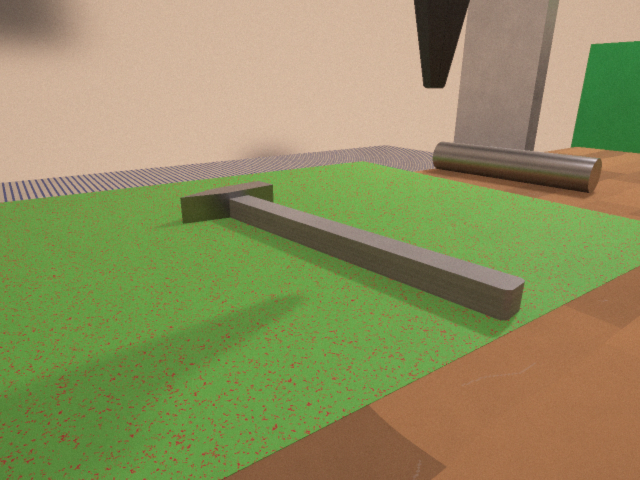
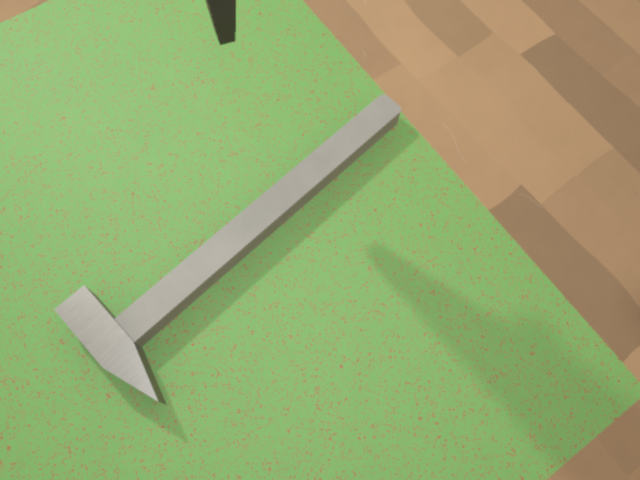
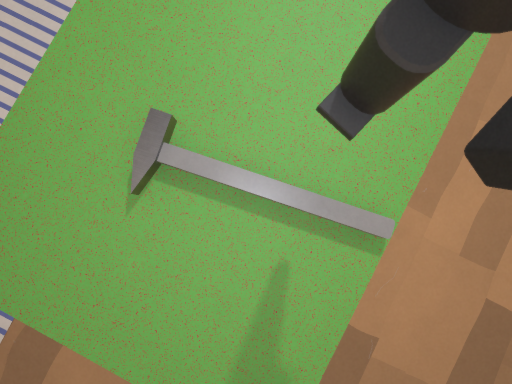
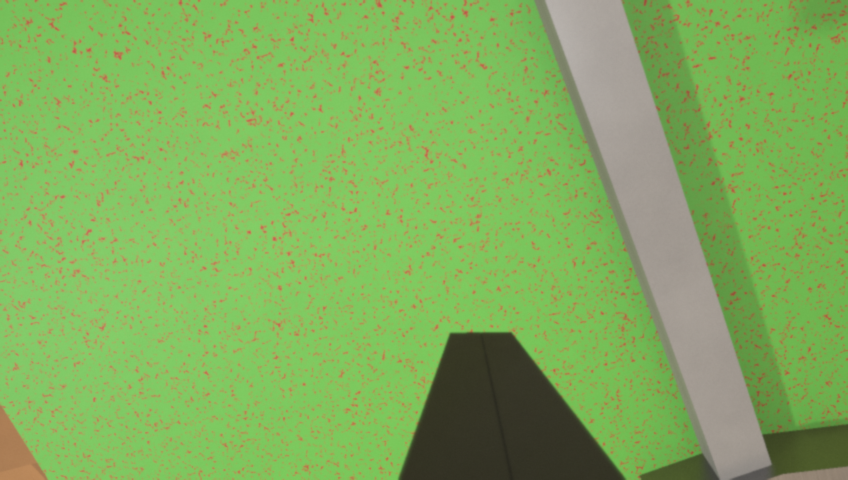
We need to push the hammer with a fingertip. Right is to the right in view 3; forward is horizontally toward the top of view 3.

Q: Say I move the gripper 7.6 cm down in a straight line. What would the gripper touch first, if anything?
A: Nothing
